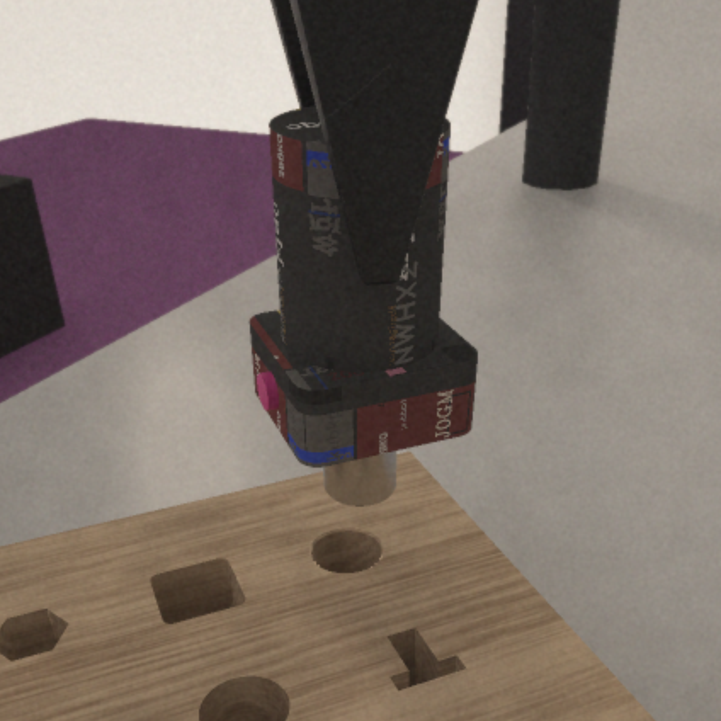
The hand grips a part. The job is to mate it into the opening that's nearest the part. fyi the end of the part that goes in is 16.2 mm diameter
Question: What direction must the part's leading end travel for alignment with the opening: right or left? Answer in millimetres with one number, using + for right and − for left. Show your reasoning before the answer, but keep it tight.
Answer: Tip at (360, 486), opening at (346, 549)
Gap along the axis ≈ 16.9 mm
Pushed straight in, it lands at (361, 546)
Its miss has a component of 15.1 px right
Scale that way ≈ 4.26 px/mm
Offset = 15.1 / 4.26 = 3.5 mm
Answer: -3.5

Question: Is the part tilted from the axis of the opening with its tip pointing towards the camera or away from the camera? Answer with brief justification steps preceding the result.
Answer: If it were straight, the part would be seen about 57° from end-on
It's seen about 55° from end-on
Its upper end leans 57 - 55 = 2° towards the camera, so its tip points away from the camera
Answer: away

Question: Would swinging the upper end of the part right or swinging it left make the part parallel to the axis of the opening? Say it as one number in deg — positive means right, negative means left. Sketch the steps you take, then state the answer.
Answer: Tip at (360, 486)
30 mm back along its center line: (360, 365)
If it were straight, that would be at (356, 362)
The difference has a component of 3.3 px right
At about 4.9 px/mm, that's 3.3 / 4.9 = 0.7 mm
Its upper end leans asin(0.7 / 30) = 1° that way, so its tip points left
Answer: -1

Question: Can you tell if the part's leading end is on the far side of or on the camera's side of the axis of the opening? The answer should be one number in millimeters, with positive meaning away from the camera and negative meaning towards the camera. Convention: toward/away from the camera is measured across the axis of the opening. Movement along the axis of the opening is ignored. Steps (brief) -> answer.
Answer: Tip at (360, 486), opening at (346, 549)
Gap along the axis ≈ 16.9 mm
Pushed straight in, it lands at (361, 546)
Its miss has a component of 3.0 px away from the camera
Scale that way ≈ 2.56 px/mm
Offset = 3.0 / 2.56 = 1.2 mm
Answer: +1.2
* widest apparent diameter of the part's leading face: 69 px
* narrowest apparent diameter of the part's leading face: 39 px
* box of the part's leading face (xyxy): [325, 466, 394, 506]
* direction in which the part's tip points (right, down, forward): [0.00, 0.80, 0.60]
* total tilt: 3 deg
